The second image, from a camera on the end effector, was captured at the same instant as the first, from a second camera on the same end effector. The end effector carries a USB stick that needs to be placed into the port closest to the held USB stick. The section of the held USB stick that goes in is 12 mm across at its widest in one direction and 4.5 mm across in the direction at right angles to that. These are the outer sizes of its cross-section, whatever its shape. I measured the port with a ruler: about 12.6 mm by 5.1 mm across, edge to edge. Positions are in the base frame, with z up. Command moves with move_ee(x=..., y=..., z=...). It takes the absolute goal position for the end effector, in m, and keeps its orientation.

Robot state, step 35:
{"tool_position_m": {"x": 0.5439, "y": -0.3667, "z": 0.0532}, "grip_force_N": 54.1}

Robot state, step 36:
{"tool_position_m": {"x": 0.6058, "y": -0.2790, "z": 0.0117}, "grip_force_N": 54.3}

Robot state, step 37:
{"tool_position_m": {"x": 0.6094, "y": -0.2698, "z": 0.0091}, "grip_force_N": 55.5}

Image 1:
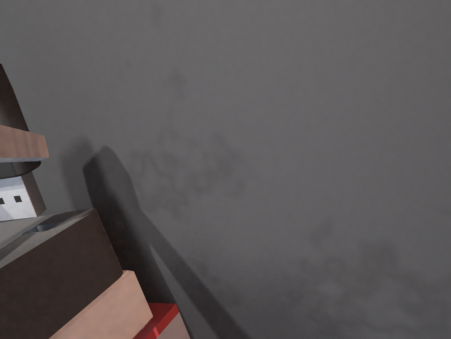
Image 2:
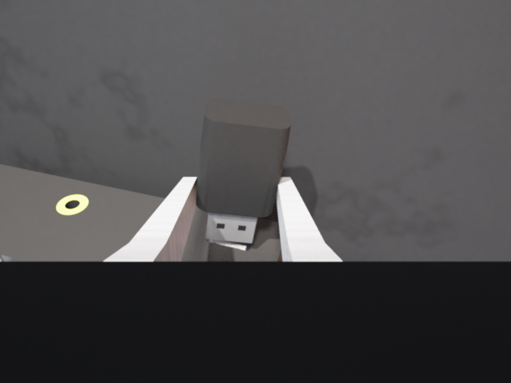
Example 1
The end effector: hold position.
move_ee(x=0.6094, y=-0.2698, z=0.0091)

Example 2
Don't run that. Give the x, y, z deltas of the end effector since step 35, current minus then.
{"x": 0.0655, "y": 0.0969, "z": -0.0441}

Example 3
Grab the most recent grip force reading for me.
55.5 N
